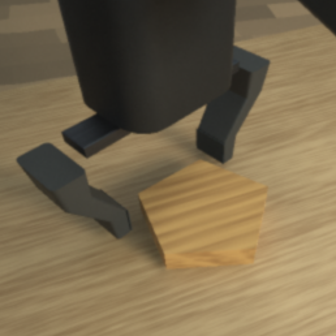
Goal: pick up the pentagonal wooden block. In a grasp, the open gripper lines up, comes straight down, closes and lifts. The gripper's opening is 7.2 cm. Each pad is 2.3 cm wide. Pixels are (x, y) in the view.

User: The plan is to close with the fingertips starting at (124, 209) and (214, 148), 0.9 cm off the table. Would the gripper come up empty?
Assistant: No.
